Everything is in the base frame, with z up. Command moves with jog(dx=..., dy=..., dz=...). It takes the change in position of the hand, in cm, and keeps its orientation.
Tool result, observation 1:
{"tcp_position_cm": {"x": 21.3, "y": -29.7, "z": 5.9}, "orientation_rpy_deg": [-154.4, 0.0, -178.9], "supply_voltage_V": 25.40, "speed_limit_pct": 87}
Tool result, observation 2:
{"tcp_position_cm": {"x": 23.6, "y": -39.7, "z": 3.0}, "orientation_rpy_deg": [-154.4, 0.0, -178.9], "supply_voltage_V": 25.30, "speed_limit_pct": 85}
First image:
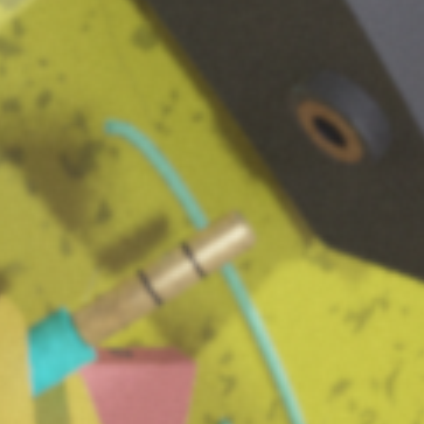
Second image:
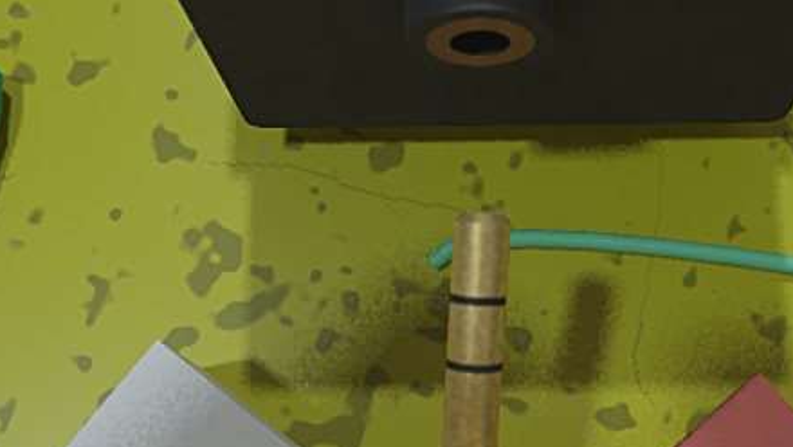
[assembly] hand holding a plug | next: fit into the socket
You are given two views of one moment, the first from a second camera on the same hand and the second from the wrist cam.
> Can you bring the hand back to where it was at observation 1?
jog(dx=-2.3, dy=10.0, dz=2.9)

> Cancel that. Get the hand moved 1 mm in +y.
jog(dx=0.0, dy=0.1, dz=0.0)
